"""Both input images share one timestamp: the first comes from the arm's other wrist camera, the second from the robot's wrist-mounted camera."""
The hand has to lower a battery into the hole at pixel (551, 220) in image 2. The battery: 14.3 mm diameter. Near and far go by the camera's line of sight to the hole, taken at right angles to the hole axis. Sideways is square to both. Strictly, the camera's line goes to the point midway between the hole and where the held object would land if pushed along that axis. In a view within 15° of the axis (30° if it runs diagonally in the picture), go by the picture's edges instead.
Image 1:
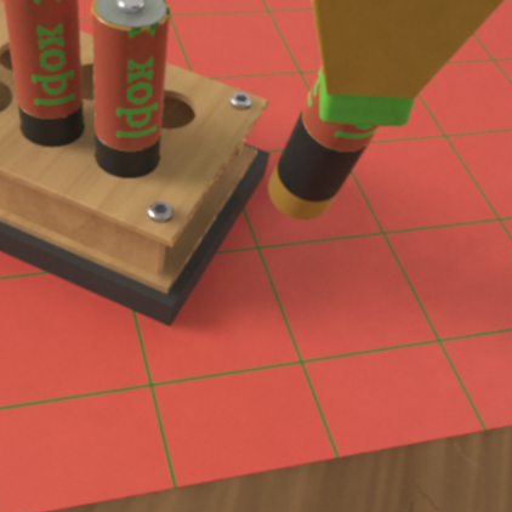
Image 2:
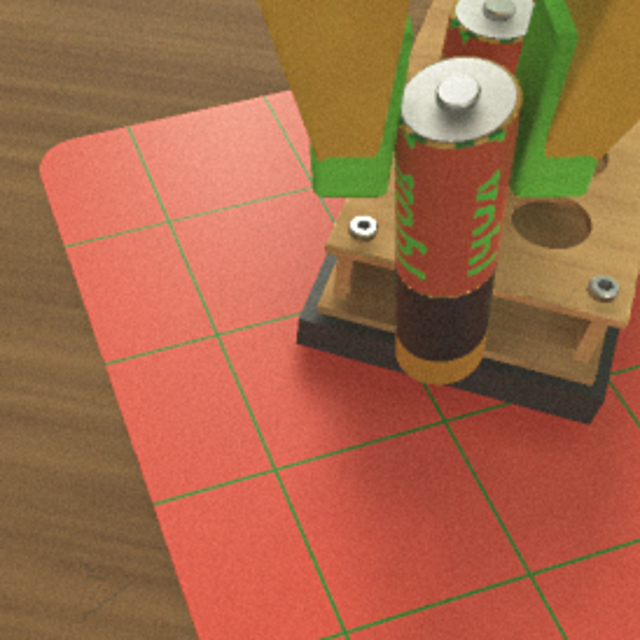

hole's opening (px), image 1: [166, 108]
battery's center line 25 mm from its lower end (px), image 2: [446, 247]
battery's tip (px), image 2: [439, 349]
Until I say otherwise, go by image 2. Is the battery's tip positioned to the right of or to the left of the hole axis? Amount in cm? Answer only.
1.03 cm left
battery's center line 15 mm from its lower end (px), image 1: [323, 148]
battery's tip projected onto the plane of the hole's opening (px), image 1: [297, 198]
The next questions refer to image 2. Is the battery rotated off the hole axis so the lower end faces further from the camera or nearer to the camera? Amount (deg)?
9° further
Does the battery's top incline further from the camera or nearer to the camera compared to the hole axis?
nearer
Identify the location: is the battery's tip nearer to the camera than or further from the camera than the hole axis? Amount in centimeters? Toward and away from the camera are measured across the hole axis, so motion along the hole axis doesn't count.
3.91 cm nearer
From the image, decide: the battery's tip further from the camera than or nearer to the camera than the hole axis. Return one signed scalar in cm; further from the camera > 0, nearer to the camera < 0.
-3.91
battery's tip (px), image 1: [299, 193]
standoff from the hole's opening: 0.15 cm
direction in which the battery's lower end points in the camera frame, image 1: [-0.16, 0.37, 0.91]
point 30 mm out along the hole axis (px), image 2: [615, 66]
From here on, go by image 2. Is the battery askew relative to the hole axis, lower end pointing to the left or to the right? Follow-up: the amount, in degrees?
7° right
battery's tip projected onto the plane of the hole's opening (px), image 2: [437, 355]
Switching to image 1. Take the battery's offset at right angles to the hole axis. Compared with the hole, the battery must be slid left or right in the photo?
Left
